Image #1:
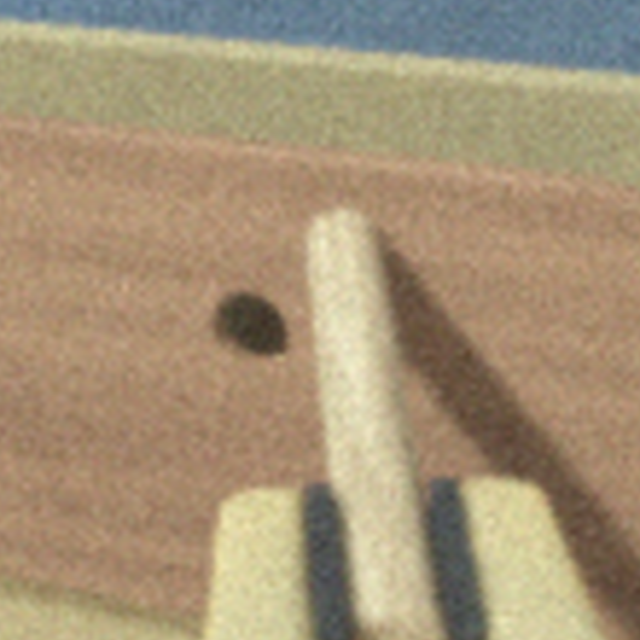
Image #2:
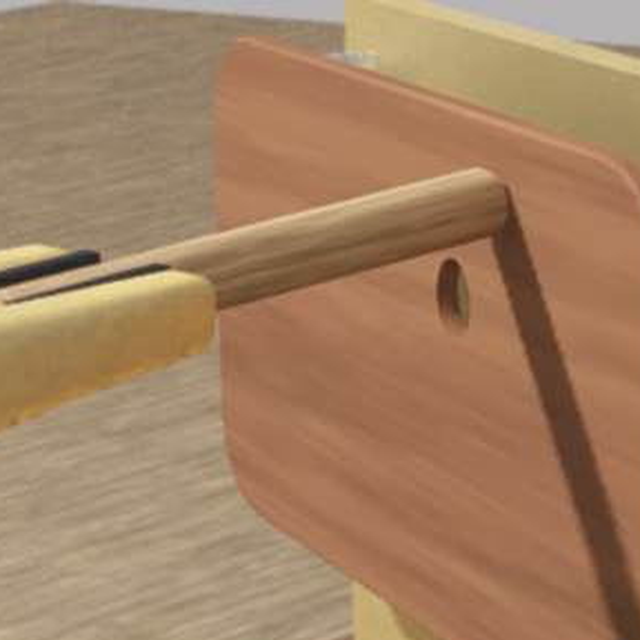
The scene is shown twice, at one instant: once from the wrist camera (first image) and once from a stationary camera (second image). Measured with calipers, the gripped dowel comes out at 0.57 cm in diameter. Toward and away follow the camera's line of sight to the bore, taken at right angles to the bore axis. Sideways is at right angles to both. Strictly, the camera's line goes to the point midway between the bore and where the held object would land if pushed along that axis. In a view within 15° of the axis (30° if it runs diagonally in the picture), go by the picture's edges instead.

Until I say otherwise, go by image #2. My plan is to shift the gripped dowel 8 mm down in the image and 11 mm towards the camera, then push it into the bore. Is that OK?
Not yet. That move goes the wrong way. Tilt the gripped dowel's rear end 6.6° up in the image and 24.4° away from the camera, pivoting on its tip. Move the gripped dowel 8 mm down in the image and 11 mm away from the camera. Then guide it straight in.
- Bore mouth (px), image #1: (250, 330)
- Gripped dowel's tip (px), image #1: (342, 241)
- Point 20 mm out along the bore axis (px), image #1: (142, 445)
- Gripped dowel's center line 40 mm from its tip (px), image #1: (382, 526)
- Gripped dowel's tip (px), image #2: (483, 202)
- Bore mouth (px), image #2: (453, 299)
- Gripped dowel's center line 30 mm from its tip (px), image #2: (218, 272)
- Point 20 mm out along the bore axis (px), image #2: (227, 323)
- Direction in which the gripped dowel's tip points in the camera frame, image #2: [0.78, -0.23, 0.59]
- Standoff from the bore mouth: 1 mm
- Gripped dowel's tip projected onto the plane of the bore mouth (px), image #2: (497, 201)
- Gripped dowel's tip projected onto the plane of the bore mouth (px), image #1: (348, 235)
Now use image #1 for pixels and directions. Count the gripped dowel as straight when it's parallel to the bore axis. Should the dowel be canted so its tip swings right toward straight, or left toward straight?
Right
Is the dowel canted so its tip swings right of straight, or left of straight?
Left
